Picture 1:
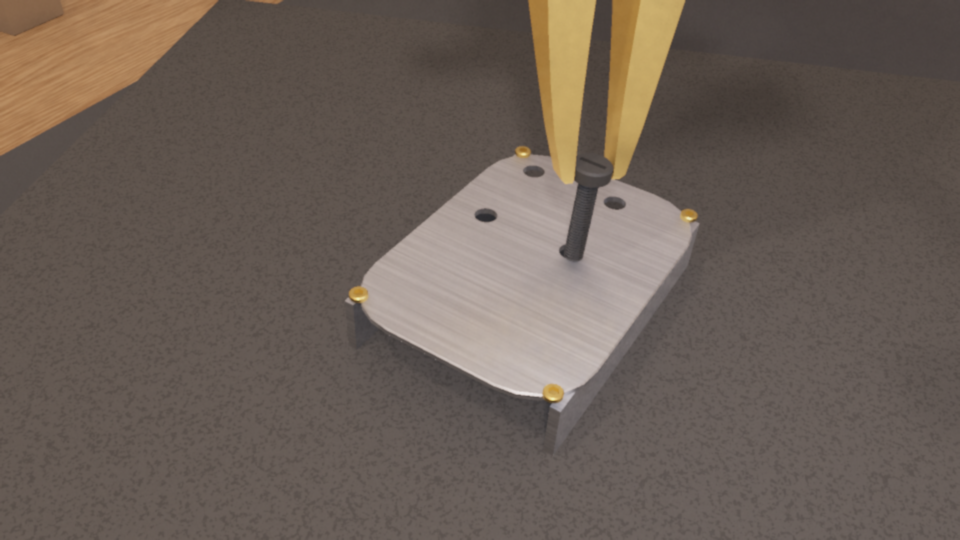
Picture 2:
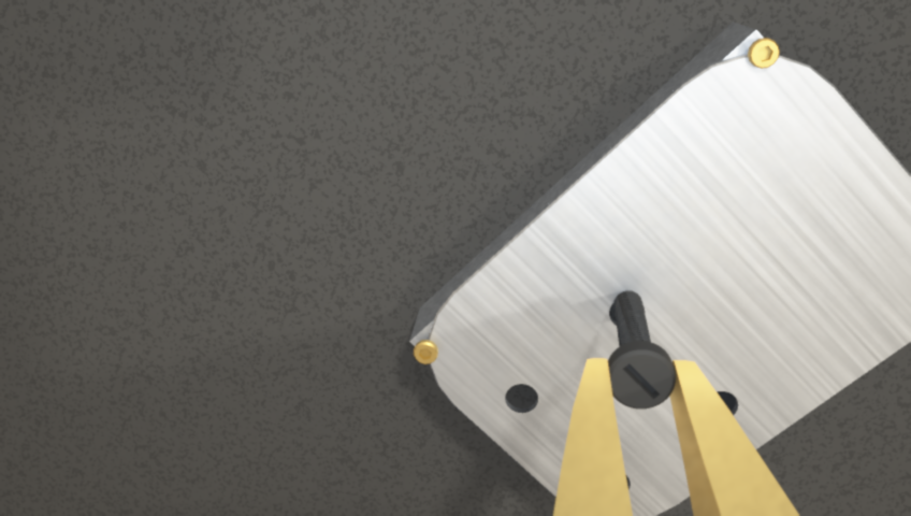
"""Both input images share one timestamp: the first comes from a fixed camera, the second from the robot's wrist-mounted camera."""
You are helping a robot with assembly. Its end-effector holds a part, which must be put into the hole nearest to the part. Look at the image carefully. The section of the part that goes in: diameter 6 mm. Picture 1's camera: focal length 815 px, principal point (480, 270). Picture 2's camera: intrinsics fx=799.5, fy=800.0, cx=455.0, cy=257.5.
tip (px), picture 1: (573, 255)
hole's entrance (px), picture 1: (570, 251)
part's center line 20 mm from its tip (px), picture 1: (584, 201)
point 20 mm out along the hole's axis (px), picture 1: (579, 197)
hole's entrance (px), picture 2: (627, 312)
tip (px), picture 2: (628, 303)
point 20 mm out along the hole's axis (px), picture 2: (639, 358)
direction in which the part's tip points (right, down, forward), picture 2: [0.13, -0.35, 0.93]
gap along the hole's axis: 0 mm
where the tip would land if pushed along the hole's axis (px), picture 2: (627, 302)
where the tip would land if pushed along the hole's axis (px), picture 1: (573, 256)
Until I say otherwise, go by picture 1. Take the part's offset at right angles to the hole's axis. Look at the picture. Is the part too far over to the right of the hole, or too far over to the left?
right
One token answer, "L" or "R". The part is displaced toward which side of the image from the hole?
R
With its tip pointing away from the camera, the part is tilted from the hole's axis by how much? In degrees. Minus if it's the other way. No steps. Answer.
-1.0
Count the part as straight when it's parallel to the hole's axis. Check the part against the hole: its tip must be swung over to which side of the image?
Right
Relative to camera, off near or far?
Near
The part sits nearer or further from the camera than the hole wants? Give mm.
Nearer, 2 mm.
